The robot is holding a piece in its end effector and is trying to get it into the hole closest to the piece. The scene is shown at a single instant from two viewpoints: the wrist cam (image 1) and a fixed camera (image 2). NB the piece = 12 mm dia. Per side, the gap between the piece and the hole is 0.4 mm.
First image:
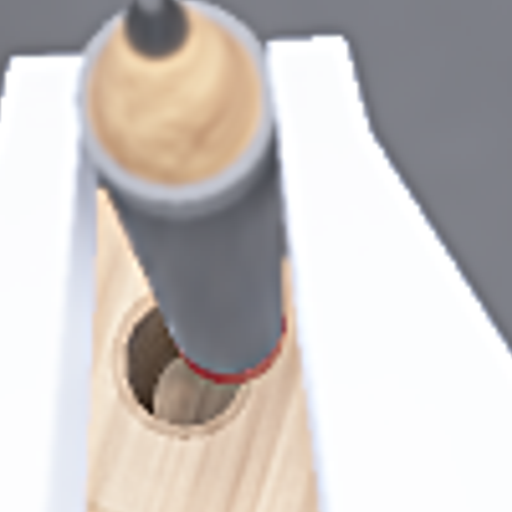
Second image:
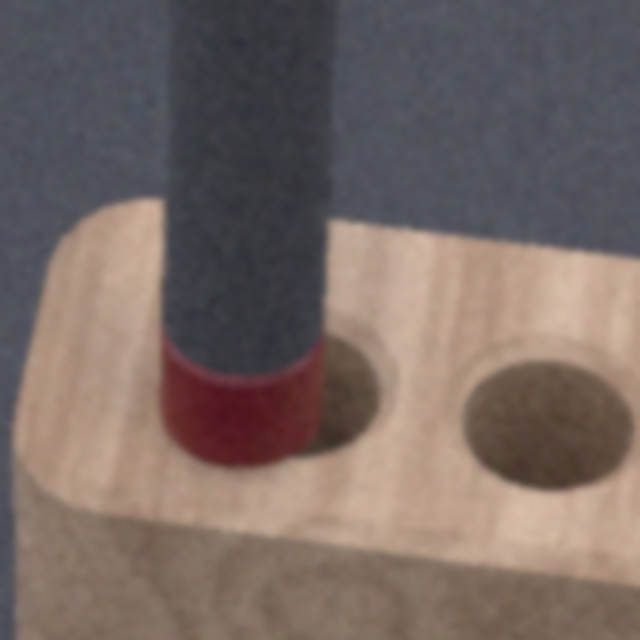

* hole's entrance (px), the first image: x=183, y=360
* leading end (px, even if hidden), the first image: x=229, y=325
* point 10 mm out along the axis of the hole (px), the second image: x=299, y=289
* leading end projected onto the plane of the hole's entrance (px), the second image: x=239, y=423
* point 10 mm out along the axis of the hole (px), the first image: x=177, y=347
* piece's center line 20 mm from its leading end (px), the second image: x=245, y=233
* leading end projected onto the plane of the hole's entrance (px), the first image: x=229, y=326
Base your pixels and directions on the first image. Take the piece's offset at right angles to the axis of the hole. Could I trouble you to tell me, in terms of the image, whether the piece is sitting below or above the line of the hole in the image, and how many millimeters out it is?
Above, 3.3 mm
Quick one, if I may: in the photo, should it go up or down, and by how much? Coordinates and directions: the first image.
Down, 3.3 mm
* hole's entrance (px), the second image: x=295, y=380
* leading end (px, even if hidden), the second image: x=239, y=417
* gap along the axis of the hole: 0.7 mm
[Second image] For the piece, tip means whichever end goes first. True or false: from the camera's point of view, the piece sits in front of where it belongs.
True
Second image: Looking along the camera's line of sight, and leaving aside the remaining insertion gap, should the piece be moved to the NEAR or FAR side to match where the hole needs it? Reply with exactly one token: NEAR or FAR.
FAR
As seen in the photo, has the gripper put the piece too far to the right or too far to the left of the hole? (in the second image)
It has put it too far to the left.
